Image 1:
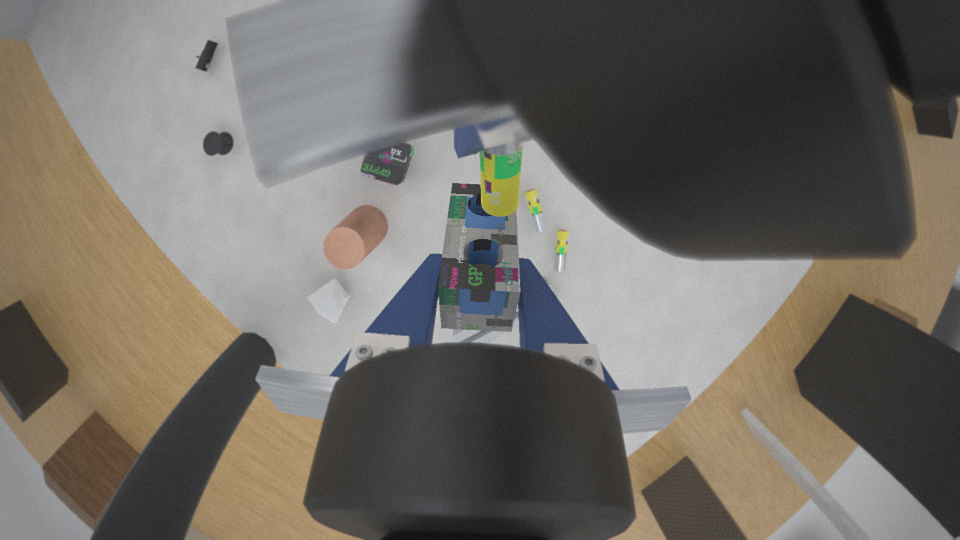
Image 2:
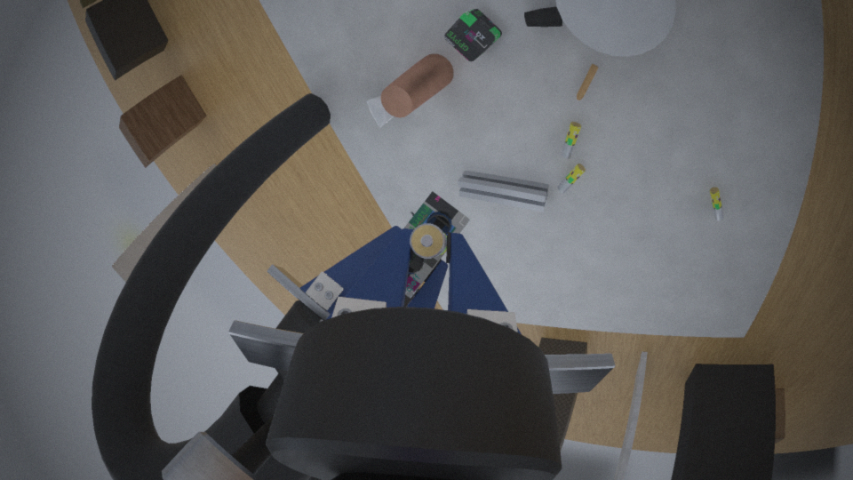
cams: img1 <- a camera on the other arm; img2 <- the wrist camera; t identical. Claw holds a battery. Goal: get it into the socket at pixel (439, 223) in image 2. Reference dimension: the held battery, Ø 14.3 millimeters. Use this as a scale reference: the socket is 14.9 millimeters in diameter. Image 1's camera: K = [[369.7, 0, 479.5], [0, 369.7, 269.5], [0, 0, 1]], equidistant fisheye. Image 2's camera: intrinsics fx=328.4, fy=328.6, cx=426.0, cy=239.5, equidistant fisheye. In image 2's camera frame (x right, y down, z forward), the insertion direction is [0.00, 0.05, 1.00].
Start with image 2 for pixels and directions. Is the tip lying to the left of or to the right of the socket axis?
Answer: left
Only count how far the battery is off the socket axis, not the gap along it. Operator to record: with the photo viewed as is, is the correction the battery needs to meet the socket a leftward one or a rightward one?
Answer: Rightward
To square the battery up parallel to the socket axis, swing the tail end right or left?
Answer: right
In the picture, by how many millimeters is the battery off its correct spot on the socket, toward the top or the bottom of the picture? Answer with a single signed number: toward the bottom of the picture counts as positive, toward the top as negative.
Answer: +11.7 mm
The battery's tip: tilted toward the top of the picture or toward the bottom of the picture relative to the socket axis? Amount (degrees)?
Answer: 1° up
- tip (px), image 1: (499,203)
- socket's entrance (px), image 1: (485,203)
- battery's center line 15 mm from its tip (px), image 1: (500,174)
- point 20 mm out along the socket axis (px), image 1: (488,164)
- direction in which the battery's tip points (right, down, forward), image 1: [0.03, 0.57, 0.82]
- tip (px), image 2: (436,243)
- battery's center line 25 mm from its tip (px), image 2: (432,242)
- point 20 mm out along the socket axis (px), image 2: (440,220)
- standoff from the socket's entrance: 9.2 mm
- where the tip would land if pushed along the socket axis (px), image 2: (435,243)
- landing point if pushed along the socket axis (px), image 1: (498,221)
